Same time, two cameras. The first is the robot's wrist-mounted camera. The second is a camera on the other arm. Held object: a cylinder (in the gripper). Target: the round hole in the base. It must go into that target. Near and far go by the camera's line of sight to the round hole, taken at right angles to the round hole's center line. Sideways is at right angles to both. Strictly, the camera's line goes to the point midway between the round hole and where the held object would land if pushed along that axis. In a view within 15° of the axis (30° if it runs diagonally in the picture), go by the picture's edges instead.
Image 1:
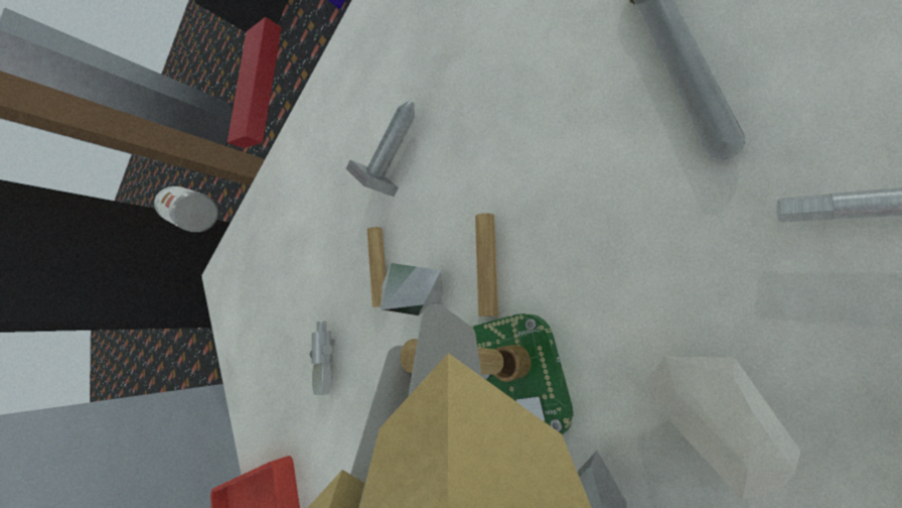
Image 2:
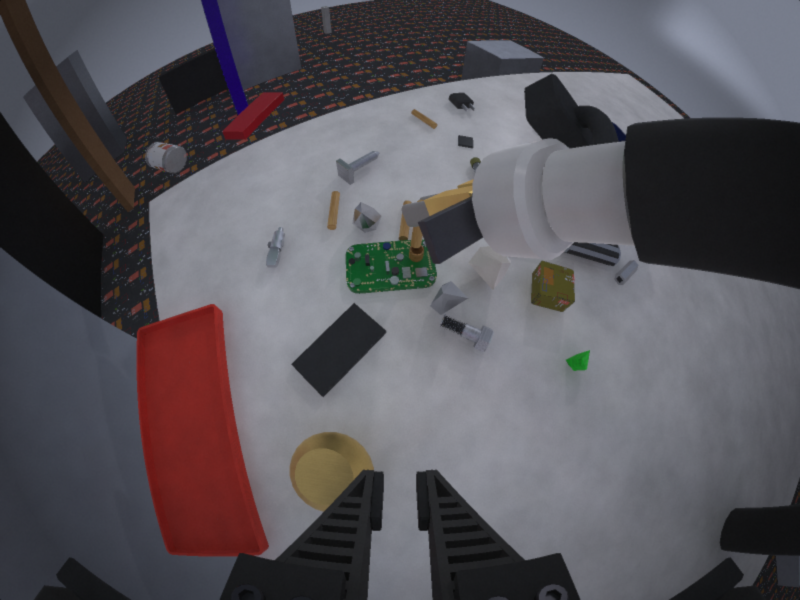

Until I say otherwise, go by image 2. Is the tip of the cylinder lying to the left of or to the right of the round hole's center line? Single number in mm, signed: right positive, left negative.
-1
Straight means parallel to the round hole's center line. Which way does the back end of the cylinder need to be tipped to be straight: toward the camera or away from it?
The back end needs to be tipped toward the camera.
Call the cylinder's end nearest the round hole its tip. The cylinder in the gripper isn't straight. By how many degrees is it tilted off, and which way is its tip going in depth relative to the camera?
8°, tip toward the camera
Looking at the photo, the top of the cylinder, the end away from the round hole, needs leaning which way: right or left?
left
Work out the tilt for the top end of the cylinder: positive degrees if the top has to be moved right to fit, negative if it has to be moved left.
-2°
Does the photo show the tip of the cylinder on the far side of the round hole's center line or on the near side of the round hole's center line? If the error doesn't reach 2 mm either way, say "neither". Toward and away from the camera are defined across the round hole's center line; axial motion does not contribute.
neither
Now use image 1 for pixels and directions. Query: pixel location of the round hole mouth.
(503, 364)
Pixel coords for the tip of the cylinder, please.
(492, 361)
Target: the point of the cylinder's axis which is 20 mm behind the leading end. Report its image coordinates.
(463, 359)
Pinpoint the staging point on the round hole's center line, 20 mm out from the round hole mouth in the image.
(474, 370)
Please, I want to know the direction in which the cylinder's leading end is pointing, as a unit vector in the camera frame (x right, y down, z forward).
[0.57, 0.27, 0.77]
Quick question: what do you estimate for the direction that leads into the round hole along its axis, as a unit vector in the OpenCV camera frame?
[0.61, 0.13, 0.78]
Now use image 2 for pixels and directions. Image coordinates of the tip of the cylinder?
(415, 244)
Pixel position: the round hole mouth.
(416, 249)
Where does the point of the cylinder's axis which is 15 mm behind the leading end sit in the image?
(417, 232)
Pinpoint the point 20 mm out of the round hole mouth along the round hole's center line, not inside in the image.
(418, 235)
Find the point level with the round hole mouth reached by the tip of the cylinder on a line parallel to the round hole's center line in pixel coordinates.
(415, 247)
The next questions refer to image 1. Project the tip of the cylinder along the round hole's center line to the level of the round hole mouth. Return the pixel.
(500, 360)
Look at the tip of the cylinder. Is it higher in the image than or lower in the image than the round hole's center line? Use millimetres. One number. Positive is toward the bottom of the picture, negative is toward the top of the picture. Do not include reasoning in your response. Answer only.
-2
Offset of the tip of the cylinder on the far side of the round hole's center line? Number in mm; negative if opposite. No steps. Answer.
+1
